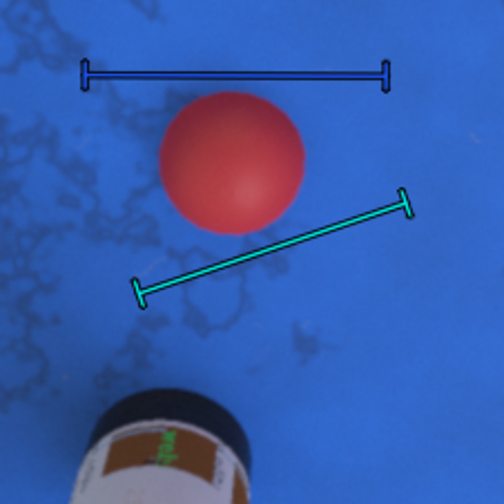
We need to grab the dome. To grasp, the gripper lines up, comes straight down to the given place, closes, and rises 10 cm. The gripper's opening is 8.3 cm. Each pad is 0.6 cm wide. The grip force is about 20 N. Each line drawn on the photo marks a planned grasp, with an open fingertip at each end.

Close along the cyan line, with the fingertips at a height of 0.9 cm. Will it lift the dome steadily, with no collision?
No
